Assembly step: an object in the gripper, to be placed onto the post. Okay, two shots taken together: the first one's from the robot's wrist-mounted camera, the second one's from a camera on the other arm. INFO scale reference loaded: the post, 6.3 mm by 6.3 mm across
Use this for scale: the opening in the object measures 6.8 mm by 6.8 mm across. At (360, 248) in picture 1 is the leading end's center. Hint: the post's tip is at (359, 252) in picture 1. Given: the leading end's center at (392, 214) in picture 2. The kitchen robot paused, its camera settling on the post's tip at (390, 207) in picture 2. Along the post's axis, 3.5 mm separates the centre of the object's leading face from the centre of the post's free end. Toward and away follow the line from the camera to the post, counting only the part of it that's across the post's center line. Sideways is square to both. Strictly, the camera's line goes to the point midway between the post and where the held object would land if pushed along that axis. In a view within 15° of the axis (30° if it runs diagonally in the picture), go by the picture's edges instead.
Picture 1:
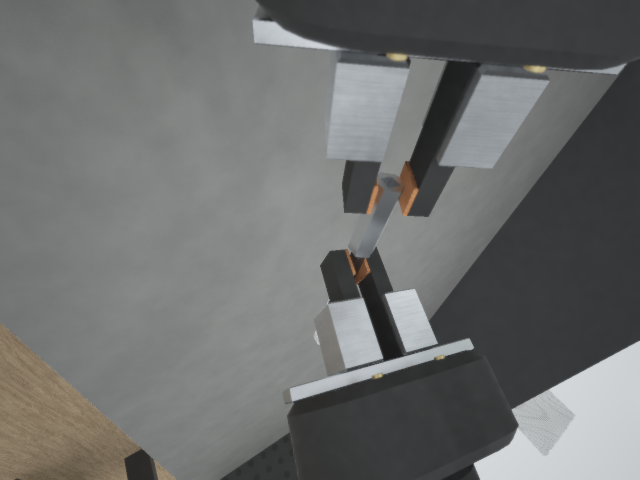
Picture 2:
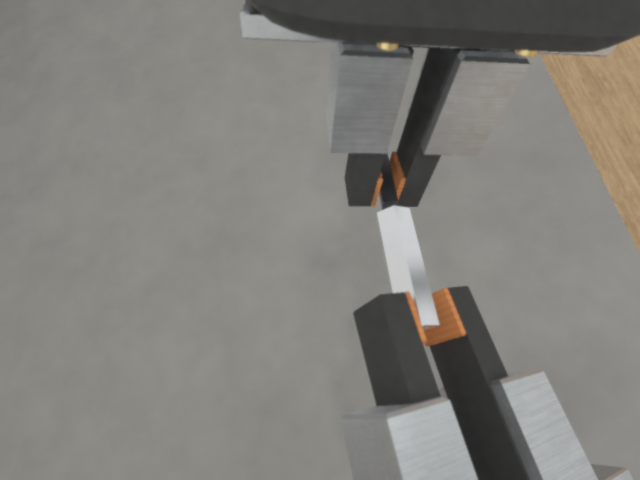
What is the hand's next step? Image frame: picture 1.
It's lined up and straight, so push it straight on.
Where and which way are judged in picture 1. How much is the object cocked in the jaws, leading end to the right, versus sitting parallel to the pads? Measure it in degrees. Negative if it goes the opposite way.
-6
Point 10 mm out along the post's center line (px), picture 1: (364, 240)
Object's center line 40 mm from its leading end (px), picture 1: (385, 192)
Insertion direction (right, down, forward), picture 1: [-0.19, 0.66, 0.73]
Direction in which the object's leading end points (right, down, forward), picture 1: [-0.18, 0.66, 0.73]
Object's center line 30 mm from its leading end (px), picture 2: (407, 284)
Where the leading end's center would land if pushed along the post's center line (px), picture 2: (390, 207)
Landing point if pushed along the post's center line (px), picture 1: (358, 252)
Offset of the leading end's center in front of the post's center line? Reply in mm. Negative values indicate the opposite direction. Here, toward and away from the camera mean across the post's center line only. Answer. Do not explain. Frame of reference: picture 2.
0
